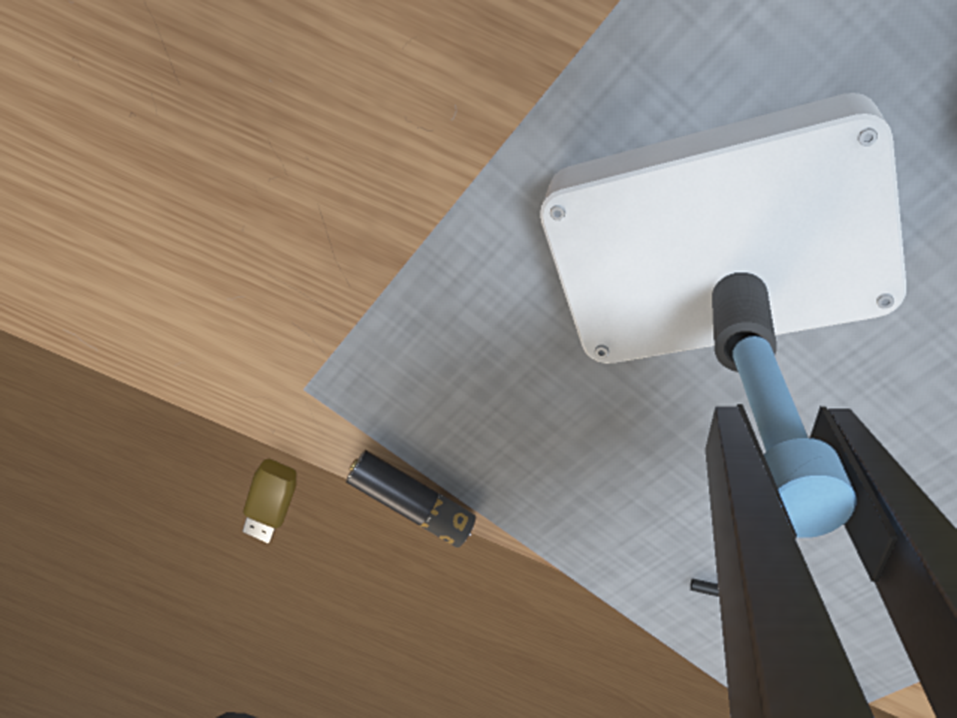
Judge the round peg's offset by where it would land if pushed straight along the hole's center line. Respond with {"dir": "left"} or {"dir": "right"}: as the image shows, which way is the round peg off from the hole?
{"dir": "right"}
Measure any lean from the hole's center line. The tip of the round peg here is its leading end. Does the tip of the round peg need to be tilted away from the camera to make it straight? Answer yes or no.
yes
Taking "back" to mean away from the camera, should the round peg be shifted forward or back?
back
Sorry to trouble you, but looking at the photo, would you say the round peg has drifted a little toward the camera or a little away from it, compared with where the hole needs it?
toward
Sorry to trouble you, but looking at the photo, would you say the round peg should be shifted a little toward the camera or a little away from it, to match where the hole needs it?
away
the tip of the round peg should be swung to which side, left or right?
right
